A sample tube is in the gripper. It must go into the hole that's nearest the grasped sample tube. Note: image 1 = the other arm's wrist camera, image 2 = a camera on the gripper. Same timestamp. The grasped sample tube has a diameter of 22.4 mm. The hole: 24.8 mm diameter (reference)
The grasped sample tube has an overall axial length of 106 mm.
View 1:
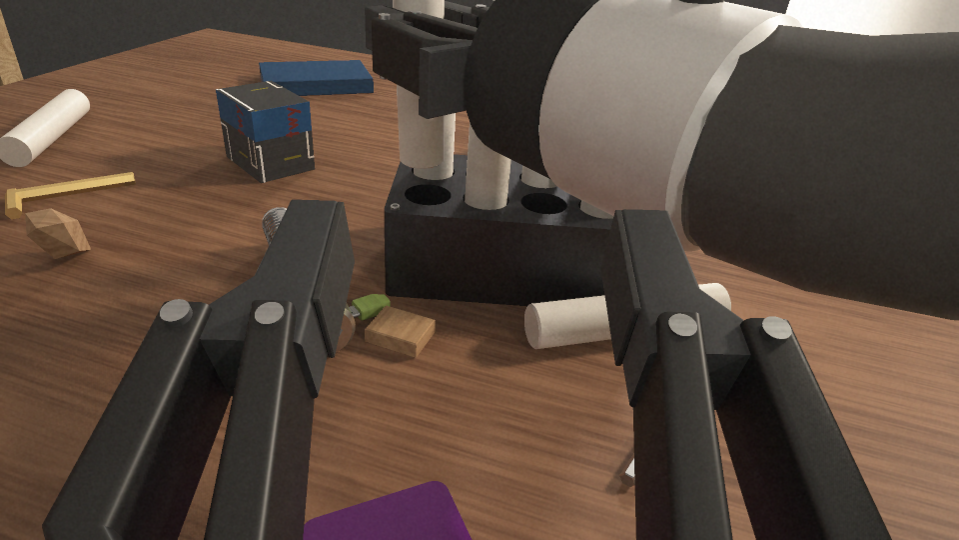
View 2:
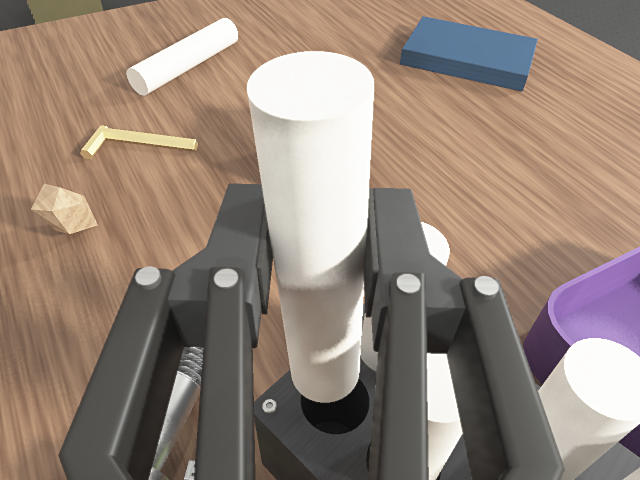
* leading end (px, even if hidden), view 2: (325, 371)
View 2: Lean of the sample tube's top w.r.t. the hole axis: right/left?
left
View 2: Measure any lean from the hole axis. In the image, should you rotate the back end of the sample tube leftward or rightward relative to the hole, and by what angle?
Rightward, 3°
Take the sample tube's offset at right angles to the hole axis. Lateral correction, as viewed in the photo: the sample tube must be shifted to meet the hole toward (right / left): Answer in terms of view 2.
Right
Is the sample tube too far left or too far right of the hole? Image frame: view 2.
left
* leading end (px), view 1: (421, 160)
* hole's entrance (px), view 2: (335, 400)
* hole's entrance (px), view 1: (427, 194)
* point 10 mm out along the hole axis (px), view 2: (336, 387)
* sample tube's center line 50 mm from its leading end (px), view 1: (419, 60)
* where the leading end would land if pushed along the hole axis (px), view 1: (421, 196)
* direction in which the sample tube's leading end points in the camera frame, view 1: [-0.03, 0.82, 0.58]
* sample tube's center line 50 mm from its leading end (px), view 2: (320, 278)
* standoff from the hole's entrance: 0.0204 m
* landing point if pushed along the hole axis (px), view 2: (323, 399)
